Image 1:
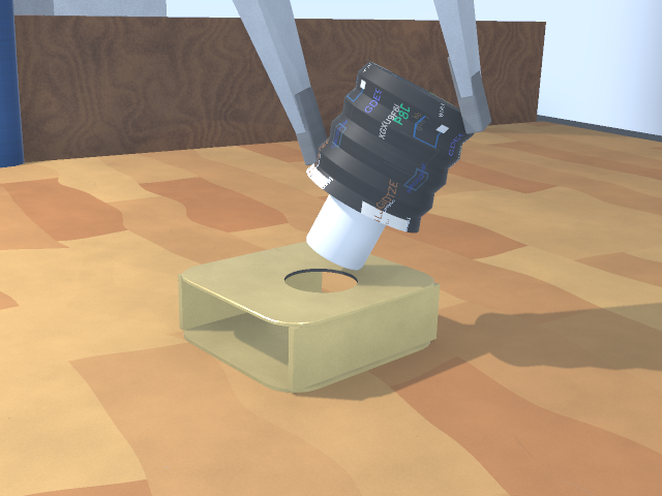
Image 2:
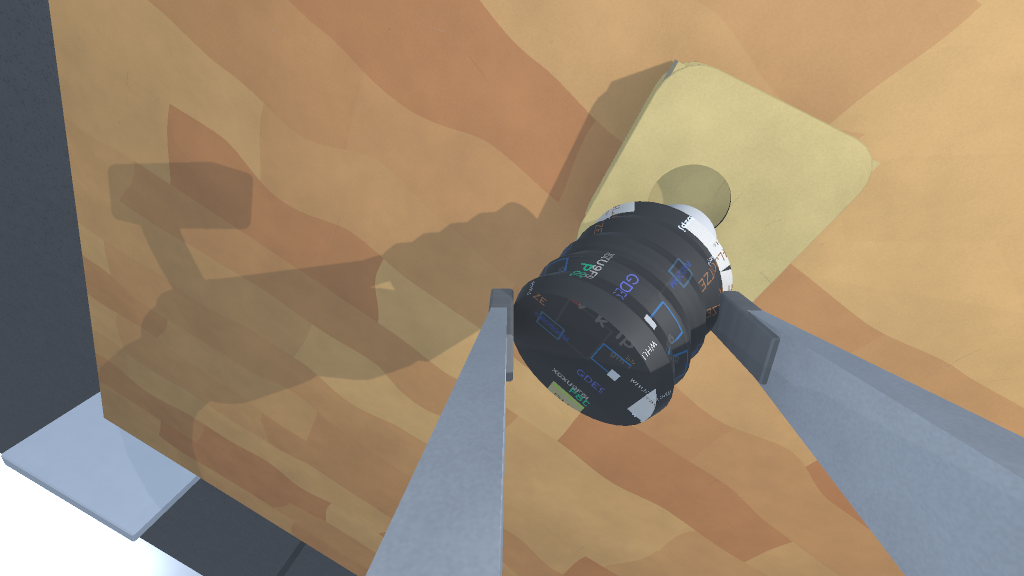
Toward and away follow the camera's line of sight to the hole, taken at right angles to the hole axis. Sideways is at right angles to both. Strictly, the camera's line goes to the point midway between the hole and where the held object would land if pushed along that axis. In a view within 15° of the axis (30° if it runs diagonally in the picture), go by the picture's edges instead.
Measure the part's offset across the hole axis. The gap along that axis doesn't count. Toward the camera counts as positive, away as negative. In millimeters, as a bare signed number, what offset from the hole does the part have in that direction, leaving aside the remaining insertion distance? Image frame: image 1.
-8.9

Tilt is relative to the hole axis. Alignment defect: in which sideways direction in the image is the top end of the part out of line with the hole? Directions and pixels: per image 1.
Right

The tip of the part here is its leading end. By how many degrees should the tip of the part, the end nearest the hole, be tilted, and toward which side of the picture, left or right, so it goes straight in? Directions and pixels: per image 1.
26° to the right

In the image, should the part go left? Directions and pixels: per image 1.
Yes
